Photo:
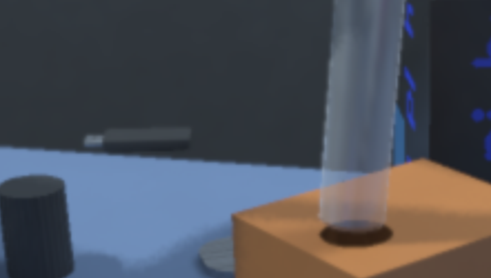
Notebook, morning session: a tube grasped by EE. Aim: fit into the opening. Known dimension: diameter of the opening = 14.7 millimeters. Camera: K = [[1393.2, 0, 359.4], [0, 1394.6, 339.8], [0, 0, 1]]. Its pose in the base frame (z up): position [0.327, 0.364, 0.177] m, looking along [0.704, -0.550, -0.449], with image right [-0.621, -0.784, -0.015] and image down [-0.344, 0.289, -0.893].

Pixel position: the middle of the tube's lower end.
(351, 223)
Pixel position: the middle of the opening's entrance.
(356, 233)
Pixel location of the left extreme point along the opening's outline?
(319, 234)
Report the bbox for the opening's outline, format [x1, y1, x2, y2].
[319, 220, 393, 248]
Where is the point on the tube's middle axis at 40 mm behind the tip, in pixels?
(368, 18)
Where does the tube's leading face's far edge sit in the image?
(351, 214)
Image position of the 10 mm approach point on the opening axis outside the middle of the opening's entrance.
(355, 186)
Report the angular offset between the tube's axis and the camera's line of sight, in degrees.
73°
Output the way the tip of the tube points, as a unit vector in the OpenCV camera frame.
[-0.08, 0.93, 0.36]
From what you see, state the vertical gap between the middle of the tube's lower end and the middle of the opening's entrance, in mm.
2 mm
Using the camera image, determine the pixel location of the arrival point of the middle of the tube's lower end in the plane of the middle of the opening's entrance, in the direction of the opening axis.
(352, 233)
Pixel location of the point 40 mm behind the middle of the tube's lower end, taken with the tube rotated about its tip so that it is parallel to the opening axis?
(348, 22)
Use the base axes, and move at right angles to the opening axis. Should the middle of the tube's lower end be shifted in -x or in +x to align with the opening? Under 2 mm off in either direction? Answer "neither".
neither
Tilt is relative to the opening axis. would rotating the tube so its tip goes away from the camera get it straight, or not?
yes
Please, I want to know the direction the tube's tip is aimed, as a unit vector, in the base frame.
[-0.01, 0.13, -0.99]
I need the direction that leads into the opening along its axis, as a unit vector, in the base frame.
[0.00, 0.00, -1.00]
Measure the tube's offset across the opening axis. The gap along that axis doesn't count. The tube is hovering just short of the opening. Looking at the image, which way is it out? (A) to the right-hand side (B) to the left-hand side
B
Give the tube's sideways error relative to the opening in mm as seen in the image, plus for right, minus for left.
-1 mm
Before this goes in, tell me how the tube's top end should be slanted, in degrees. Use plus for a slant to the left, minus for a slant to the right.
+5°
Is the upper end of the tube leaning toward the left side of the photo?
No
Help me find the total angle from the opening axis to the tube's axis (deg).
8°
